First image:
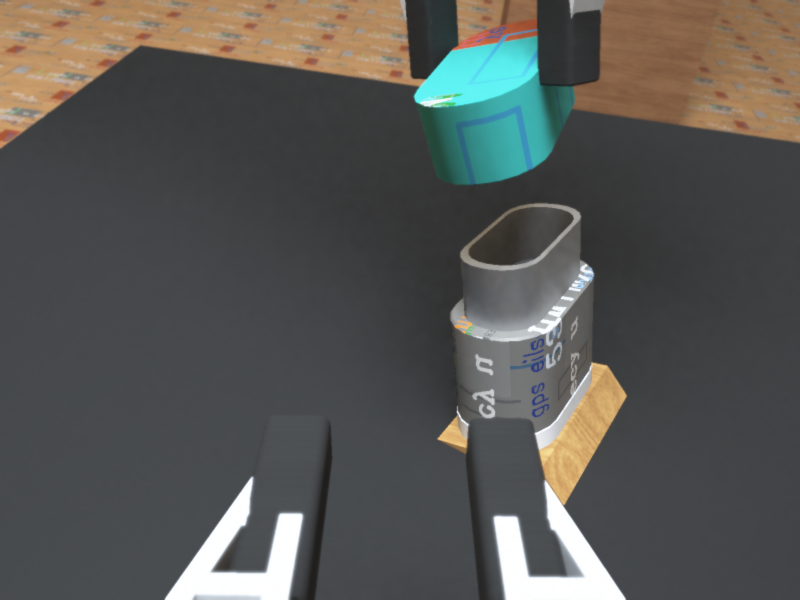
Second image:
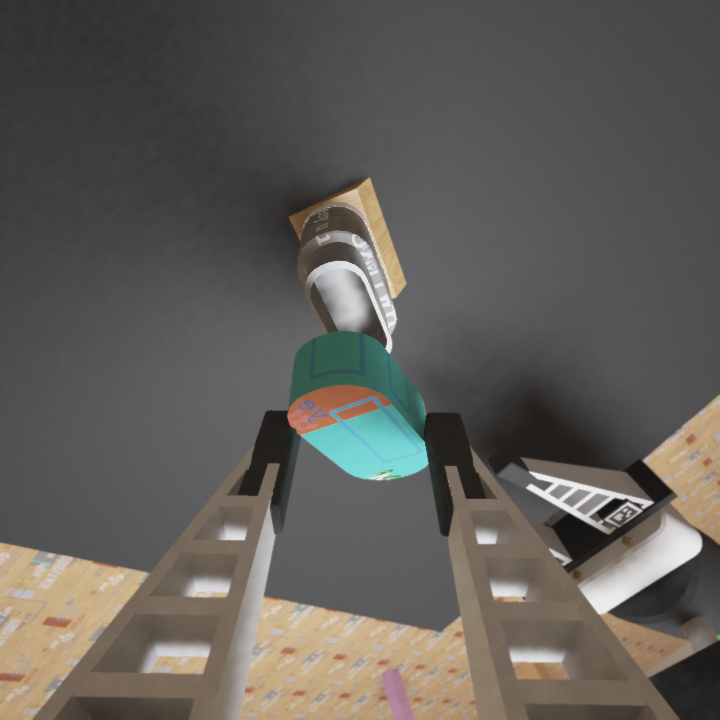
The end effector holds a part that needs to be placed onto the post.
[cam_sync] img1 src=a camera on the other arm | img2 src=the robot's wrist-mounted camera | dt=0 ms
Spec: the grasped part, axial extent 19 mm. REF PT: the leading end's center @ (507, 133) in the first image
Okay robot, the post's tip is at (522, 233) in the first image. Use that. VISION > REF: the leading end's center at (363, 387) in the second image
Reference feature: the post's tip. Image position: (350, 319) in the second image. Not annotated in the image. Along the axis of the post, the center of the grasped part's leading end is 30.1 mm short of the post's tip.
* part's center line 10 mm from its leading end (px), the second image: (364, 413)
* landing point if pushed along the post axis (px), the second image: (358, 335)
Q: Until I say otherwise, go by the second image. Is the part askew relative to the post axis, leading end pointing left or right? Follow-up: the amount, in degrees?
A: 3 degrees right
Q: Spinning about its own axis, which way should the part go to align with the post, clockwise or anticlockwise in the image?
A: It should go clockwise.
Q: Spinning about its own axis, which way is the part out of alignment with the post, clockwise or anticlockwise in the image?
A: It's out anticlockwise.
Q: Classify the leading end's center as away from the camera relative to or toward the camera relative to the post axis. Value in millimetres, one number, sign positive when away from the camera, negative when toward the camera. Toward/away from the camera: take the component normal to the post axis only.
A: 7.2
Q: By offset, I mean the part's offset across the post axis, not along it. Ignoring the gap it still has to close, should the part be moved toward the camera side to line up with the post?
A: Yes
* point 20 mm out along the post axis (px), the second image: (352, 351)
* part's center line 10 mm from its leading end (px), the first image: (499, 95)
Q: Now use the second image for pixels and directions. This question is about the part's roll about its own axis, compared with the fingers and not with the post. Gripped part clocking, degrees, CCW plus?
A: +29°
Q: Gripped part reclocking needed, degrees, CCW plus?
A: -29°
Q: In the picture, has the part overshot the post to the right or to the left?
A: It has overshot to the right.
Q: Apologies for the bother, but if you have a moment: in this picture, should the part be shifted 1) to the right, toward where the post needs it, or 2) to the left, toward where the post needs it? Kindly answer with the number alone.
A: 2
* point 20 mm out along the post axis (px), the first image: (520, 163)
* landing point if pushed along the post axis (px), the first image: (511, 244)
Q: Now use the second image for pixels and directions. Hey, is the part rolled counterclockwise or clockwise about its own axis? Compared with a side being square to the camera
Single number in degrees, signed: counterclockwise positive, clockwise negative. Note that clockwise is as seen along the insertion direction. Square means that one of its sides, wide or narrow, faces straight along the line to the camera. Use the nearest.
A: 28
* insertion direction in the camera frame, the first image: [0.10, 0.87, 0.48]
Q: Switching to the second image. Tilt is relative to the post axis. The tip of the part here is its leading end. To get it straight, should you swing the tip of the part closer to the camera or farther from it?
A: farther
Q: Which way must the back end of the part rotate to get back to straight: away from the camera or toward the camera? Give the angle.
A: Toward the camera, 11°
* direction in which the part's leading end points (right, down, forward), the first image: [0.28, 0.79, 0.55]
